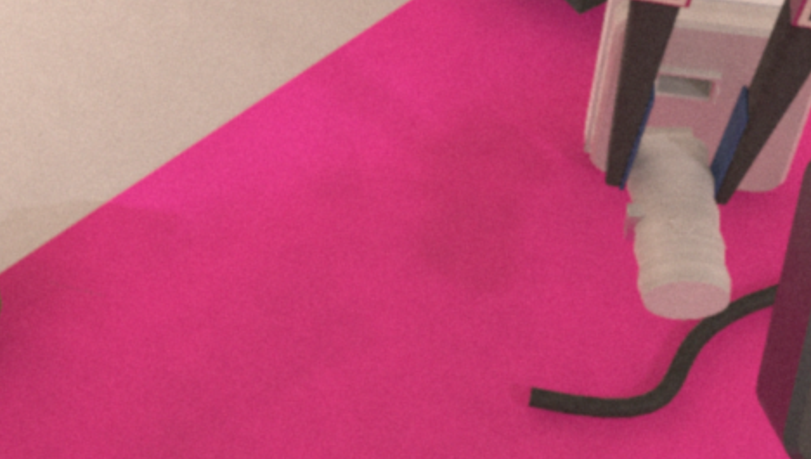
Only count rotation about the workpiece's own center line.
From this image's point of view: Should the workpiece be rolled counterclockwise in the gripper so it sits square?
no
